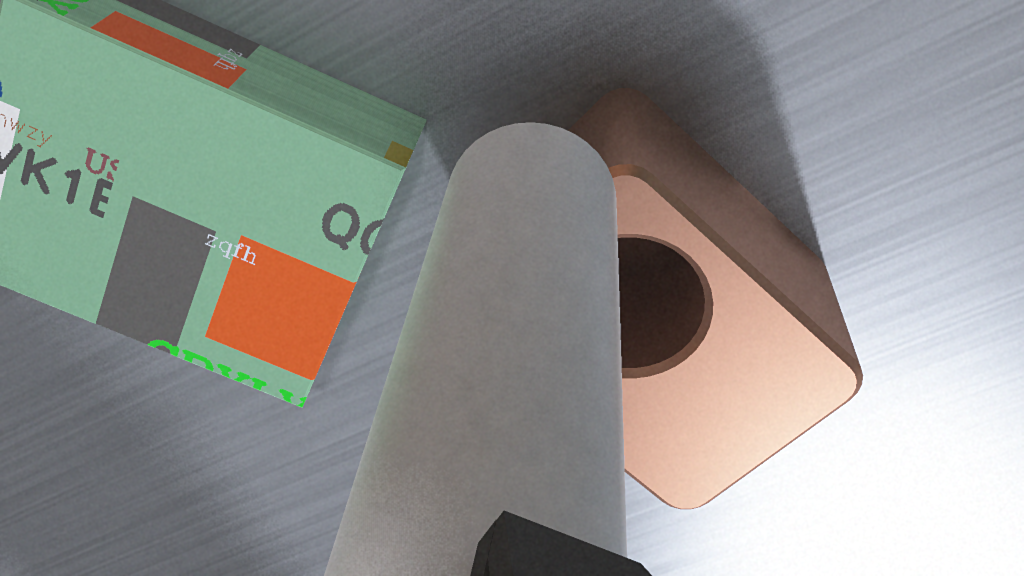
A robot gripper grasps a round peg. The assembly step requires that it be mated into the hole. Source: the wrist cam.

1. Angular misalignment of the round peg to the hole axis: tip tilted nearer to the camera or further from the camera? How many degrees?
Further, 1°
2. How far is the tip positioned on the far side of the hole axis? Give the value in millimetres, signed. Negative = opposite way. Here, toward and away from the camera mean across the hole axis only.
-25.4
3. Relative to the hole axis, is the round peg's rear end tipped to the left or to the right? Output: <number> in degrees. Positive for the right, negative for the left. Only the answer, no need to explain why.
1
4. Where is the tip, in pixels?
[531, 203]
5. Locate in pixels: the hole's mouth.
[628, 308]
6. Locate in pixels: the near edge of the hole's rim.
[634, 241]
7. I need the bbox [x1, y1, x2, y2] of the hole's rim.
[552, 241, 704, 371]
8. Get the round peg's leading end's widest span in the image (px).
169 px
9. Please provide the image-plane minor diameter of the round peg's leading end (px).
154 px
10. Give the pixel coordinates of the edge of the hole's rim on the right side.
[704, 313]
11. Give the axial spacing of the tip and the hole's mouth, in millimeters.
16.0 mm
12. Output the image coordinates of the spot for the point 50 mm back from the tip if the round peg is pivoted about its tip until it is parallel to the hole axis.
[495, 413]
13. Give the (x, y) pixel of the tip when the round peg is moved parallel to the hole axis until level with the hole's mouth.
[538, 159]
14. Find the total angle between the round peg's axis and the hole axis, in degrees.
1°
